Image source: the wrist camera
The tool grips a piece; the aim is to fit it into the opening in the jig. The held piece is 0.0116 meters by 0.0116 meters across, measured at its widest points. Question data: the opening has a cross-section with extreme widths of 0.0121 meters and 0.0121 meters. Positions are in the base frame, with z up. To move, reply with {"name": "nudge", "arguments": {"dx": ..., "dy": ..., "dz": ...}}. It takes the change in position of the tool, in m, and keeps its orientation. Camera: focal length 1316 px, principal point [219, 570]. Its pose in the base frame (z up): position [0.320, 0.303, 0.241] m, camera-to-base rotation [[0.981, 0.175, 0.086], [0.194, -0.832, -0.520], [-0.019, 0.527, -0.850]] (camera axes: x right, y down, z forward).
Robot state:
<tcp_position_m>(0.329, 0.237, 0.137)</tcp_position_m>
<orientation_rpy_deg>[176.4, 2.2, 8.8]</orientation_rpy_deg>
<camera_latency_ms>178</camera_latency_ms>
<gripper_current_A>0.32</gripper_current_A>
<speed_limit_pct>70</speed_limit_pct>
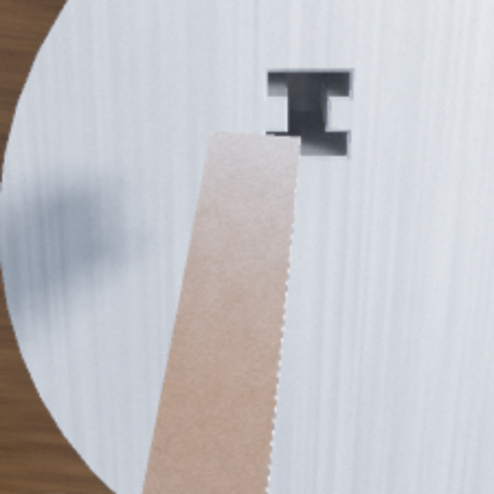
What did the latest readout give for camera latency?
178 ms
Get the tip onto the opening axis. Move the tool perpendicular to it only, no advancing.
{"name": "nudge", "arguments": {"dx": 0.007, "dy": 0.004, "dz": 0.000}}
